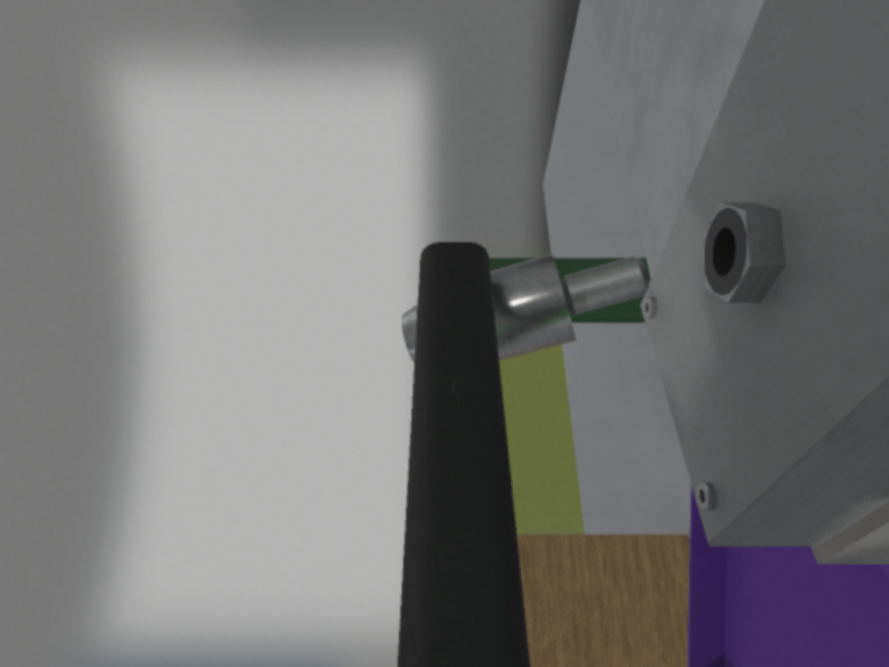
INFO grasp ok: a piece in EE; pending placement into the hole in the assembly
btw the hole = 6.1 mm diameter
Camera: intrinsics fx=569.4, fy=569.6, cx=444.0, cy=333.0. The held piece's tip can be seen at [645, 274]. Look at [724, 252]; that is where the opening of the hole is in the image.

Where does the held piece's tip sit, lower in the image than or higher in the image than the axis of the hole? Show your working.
Tip at [645, 274], hole at [724, 252]
Gap along the axis ≈ 8.6 mm
Pushed straight in, it lands at [709, 274]
Its miss has a component of 22.1 px toward the bottom of the picture
Scale that way ≈ 7.76 px/mm
Offset = 22.1 / 7.76 = 2.8 mm
Answer: Lower

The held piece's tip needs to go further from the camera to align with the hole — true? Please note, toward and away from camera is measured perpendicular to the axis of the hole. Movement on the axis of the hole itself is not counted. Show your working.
Tip at [645, 274], hole at [724, 252]
Gap along the axis ≈ 8.6 mm
Pushed straight in, it lands at [709, 274]
Its miss has a component of 13.2 px further from the camera
Scale that way ≈ 3.65 px/mm
Offset = 13.2 / 3.65 = 3.6 mm
Answer: No

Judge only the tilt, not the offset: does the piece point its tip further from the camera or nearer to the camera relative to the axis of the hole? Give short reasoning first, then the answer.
If it were straight, the piece would be seen about 71° from end-on
It's seen about 82° from end-on
Its rear end leans 82 - 71 = 11° further from the camera, so its tip points nearer to the camera
Answer: Nearer

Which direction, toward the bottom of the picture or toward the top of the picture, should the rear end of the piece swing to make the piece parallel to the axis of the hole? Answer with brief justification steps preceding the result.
Tip at [645, 274]
30 mm back along its center line: [434, 333]
If it were straight, that would be at [420, 274]
The difference has a component of 62.1 px toward the bottom of the picture
At about 7.19 px/mm, that's 62.1 / 7.19 = 8.6 mm
Its rear end leans asin(8.6 / 30) = 17° that way, so its tip points toward the top of the picture
Answer: Up

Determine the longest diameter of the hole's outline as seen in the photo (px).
49 px

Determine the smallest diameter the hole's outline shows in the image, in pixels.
23 px

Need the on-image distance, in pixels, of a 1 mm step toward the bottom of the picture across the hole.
8.0

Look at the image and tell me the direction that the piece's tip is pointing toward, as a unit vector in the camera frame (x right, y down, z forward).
[0.94, -0.26, -0.20]

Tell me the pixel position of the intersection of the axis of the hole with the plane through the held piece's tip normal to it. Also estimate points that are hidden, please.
[656, 252]
